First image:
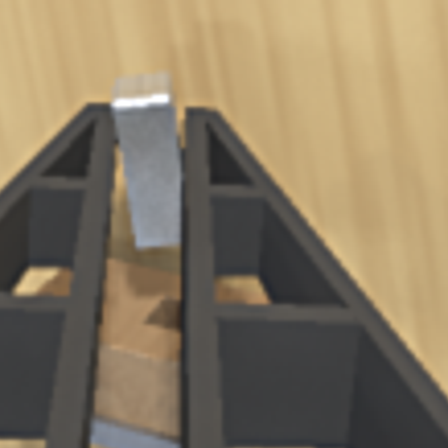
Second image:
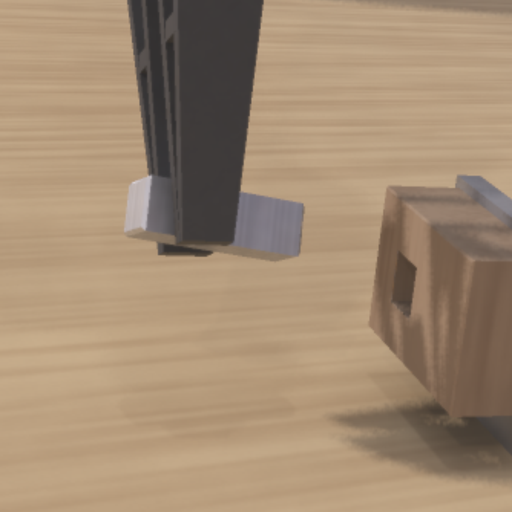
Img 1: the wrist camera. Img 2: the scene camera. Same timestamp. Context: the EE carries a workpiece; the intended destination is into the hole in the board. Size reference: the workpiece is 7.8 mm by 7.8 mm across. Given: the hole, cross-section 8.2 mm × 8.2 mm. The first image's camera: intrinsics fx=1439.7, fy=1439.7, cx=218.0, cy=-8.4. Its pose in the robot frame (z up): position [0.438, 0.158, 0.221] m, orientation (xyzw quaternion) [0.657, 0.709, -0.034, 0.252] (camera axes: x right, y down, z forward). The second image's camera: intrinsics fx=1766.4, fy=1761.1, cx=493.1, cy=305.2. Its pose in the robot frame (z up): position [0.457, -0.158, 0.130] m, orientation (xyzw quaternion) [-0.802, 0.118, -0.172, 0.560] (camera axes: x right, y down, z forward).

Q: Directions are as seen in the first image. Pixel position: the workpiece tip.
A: (165, 232)
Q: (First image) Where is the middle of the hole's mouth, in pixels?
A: (178, 315)
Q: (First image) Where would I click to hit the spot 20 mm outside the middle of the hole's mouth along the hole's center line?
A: (178, 195)
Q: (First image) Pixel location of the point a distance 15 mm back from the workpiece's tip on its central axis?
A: (150, 143)
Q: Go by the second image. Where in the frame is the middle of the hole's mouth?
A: (403, 285)
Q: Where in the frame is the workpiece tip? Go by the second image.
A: (292, 233)
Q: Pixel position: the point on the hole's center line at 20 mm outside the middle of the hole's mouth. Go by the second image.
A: (275, 284)
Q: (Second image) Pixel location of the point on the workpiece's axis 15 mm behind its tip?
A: (195, 216)
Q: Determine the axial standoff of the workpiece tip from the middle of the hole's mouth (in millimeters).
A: 17.9
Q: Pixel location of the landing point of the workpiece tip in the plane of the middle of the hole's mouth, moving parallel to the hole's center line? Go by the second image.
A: (406, 235)
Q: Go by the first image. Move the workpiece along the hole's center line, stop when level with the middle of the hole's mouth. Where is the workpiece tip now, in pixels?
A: (165, 341)
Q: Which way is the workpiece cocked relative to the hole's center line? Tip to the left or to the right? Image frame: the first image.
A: right
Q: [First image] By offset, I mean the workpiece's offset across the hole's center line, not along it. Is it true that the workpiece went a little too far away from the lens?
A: No
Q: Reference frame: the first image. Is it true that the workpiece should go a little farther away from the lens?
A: Yes
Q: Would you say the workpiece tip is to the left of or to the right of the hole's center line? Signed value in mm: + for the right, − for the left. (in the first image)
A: -1.9
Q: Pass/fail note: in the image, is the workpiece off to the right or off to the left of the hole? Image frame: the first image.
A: Off to the left
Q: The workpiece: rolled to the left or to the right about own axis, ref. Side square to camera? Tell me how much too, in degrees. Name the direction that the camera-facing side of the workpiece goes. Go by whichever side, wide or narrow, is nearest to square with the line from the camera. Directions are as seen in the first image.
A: Unclear from this view: somewhere between 12.0° left and 24.0° right. A closer look or another angle would help.
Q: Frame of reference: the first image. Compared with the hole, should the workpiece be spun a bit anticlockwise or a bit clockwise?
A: clockwise
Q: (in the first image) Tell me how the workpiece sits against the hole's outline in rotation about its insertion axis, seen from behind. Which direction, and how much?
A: Counterclockwise, 25.1 degrees
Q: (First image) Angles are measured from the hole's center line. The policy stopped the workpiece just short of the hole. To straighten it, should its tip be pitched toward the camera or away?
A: Its tip should be pitched toward the camera.
